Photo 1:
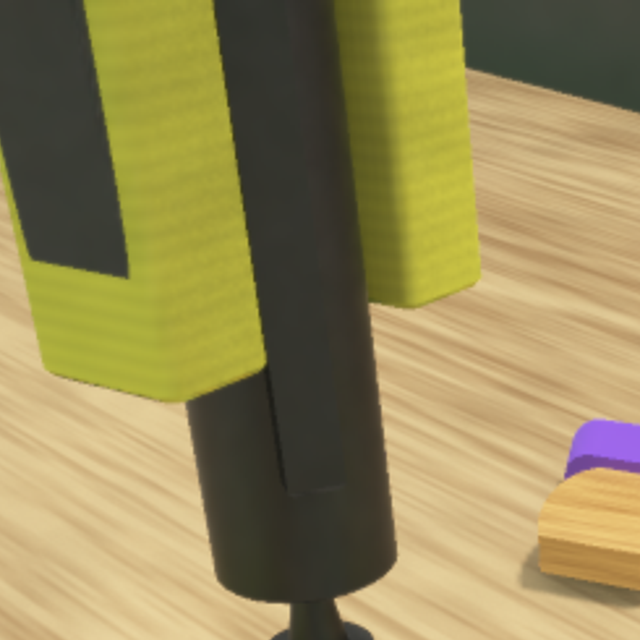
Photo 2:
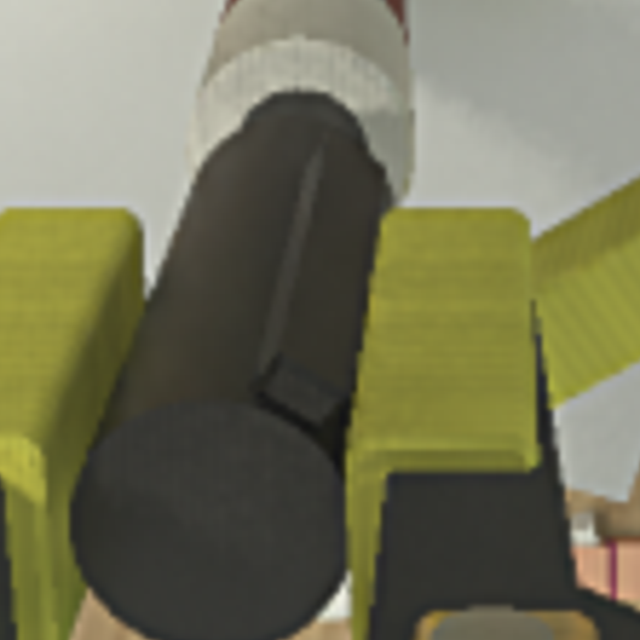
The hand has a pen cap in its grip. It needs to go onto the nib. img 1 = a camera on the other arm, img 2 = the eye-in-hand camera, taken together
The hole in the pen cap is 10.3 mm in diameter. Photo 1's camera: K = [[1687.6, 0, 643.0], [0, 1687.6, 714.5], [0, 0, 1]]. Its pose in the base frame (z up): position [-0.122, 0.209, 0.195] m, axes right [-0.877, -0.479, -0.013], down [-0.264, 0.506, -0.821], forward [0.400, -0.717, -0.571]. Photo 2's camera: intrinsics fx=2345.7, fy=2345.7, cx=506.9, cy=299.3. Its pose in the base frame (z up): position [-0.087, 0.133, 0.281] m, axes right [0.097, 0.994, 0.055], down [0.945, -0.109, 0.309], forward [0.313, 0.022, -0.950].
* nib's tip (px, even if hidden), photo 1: (310, 588)
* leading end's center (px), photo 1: (307, 565)
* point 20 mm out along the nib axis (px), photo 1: (274, 341)
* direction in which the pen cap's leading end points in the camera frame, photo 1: [0.03, 0.86, 0.50]
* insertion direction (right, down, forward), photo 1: [0.01, 0.82, 0.57]
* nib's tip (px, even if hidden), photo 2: (295, 205)
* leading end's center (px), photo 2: (293, 213)
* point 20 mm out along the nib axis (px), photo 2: (284, 297)
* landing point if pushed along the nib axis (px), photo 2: (294, 205)
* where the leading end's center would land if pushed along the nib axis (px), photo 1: (310, 587)
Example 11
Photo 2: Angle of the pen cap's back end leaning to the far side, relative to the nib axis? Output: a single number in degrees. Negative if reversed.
+4
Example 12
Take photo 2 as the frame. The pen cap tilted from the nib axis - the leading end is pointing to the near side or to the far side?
near side
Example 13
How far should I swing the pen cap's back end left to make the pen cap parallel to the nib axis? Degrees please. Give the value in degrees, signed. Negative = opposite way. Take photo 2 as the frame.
-3
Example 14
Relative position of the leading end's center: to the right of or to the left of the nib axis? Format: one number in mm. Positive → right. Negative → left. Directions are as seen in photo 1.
0.0
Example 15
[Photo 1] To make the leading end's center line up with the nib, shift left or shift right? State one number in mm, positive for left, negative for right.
0.0
